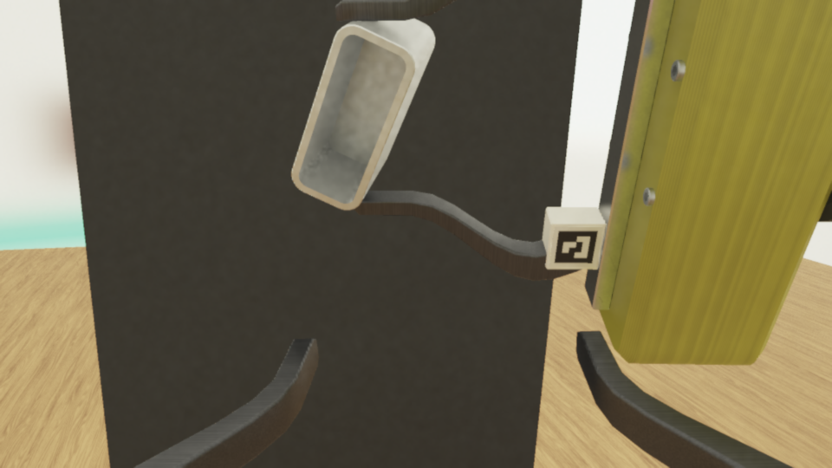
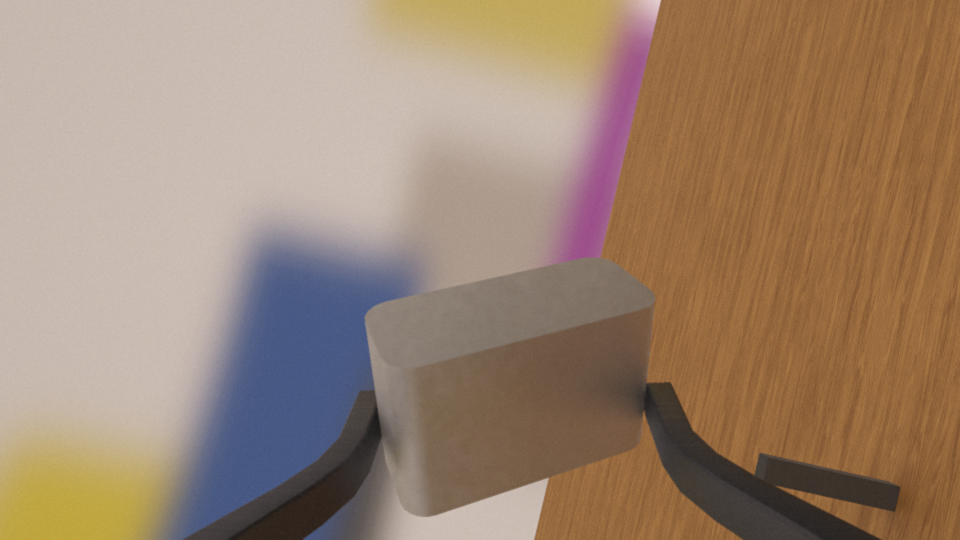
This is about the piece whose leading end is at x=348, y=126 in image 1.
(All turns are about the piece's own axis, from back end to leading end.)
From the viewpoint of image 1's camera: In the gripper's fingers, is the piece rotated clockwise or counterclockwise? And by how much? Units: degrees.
clockwise, 24°
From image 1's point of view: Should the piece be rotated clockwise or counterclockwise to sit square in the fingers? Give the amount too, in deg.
counterclockwise, 24°
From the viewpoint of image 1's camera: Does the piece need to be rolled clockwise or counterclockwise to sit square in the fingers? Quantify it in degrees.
counterclockwise, 24°
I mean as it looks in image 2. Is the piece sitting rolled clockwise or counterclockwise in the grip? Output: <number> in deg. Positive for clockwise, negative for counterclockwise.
-24
